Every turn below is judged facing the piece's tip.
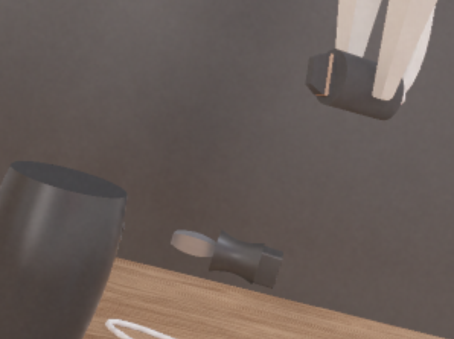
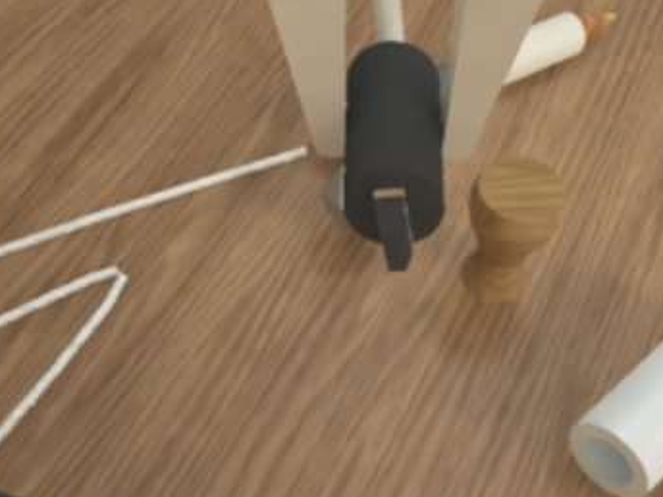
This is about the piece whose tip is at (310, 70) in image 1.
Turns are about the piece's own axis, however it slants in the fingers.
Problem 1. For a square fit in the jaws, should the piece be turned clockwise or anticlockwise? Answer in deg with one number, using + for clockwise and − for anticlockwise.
10
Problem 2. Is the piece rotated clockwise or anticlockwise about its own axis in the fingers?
Anticlockwise
